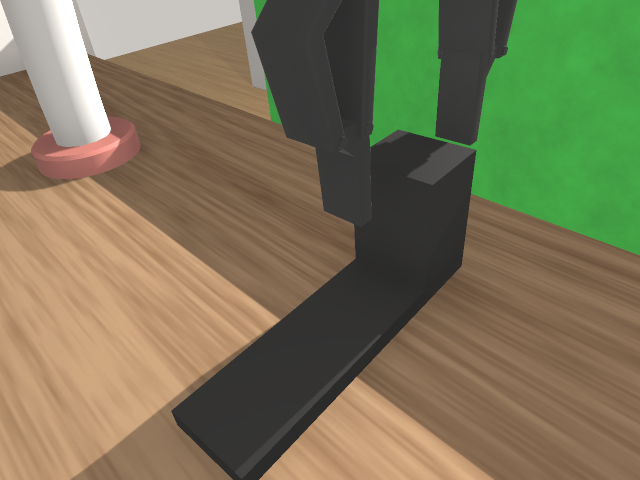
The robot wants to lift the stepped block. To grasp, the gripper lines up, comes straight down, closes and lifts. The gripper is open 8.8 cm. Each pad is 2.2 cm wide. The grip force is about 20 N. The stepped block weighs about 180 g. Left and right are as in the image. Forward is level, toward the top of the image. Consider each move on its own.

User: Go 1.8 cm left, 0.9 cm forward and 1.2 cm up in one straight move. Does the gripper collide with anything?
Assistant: No.

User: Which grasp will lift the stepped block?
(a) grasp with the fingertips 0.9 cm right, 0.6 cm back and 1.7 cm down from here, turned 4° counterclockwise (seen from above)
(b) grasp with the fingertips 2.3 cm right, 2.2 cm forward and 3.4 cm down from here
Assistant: (a)

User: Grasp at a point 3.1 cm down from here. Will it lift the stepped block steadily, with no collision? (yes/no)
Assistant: yes

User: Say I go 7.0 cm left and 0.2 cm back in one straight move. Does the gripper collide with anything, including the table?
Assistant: Yes.

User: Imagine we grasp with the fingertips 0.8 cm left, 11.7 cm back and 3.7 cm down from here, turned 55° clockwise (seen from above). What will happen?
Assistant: The fingers miss it, and close on air.

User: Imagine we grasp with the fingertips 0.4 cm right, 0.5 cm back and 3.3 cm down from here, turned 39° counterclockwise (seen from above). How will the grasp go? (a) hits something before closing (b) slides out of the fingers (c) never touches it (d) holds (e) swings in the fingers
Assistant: d

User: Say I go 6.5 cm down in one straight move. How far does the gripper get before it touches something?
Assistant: About 5.3 cm

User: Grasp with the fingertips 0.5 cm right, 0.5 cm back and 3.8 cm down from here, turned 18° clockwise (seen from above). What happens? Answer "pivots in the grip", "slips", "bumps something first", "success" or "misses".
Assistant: success

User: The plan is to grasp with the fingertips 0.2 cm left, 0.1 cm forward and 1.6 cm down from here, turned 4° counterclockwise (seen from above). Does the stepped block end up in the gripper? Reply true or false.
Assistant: true

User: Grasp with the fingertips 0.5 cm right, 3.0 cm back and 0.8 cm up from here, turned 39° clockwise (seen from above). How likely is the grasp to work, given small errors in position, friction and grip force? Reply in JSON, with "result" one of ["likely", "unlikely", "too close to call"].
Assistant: {"result": "unlikely"}

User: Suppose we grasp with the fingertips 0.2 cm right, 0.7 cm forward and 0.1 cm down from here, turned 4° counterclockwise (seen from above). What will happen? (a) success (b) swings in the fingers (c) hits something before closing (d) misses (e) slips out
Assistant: a
